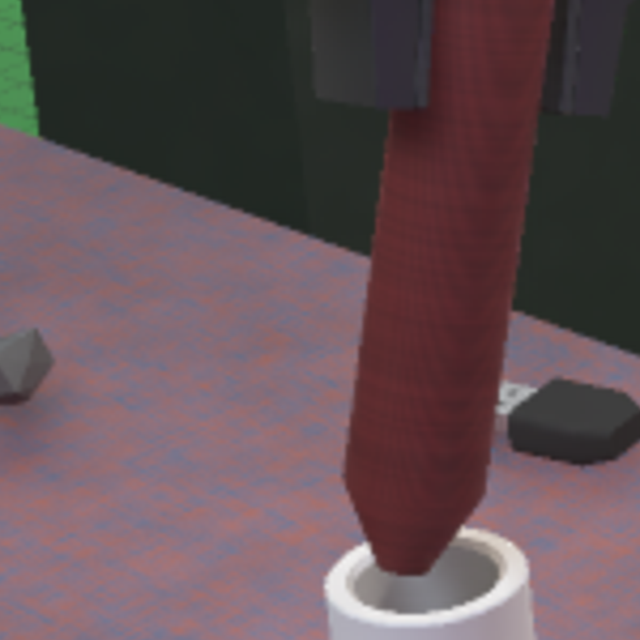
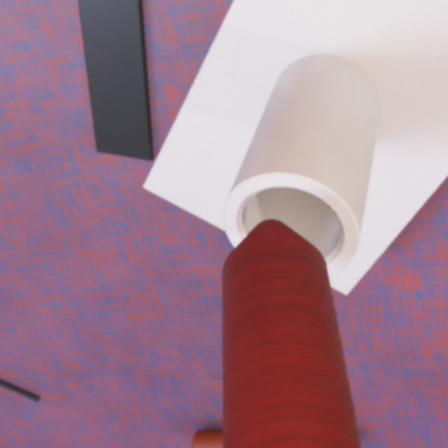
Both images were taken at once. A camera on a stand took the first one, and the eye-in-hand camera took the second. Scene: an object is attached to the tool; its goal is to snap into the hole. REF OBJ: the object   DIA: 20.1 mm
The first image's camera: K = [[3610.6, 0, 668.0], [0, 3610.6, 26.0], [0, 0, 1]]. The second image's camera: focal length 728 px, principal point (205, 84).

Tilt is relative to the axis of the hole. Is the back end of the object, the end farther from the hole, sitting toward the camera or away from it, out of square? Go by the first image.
Away from it
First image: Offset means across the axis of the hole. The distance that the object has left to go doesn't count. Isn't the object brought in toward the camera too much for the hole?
Yes
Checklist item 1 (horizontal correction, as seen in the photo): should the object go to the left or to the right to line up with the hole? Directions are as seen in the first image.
Right
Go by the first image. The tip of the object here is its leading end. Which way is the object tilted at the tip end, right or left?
Left
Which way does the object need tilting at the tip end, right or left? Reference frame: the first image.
Right
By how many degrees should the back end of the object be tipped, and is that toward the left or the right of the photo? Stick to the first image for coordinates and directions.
13°, toward the left.
